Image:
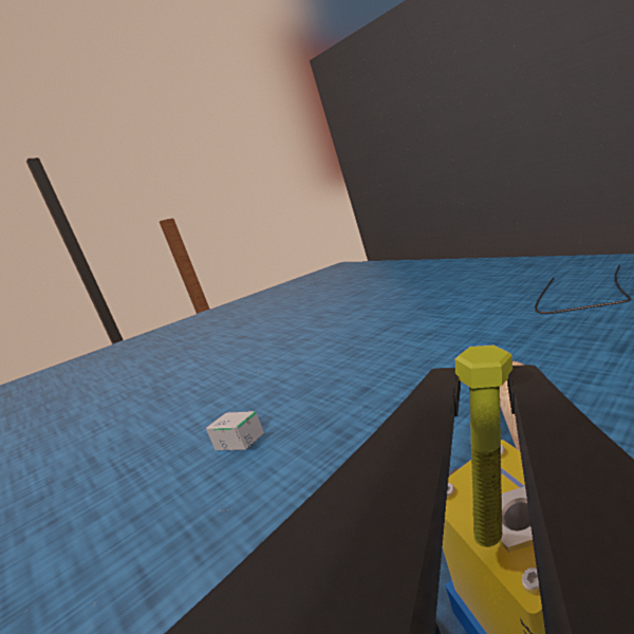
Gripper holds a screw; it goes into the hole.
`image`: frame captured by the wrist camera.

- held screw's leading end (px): (488, 535)
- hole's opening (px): (519, 513)
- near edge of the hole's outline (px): (523, 527)
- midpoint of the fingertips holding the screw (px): (483, 374)
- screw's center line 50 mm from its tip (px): (483, 358)
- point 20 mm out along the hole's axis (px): (505, 456)
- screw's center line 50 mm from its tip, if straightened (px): (445, 370)
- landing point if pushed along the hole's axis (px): (490, 544)
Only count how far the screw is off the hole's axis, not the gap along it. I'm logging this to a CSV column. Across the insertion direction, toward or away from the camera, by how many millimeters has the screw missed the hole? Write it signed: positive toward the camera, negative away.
6.1
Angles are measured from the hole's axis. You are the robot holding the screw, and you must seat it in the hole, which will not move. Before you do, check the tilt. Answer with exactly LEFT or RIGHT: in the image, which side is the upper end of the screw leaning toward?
RIGHT
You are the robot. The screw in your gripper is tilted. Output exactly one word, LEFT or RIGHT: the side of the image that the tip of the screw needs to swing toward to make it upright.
RIGHT
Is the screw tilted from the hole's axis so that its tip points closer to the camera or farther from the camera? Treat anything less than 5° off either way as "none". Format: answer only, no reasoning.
none
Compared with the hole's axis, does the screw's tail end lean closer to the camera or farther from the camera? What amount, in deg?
farther, 3°
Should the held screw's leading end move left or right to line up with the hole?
right
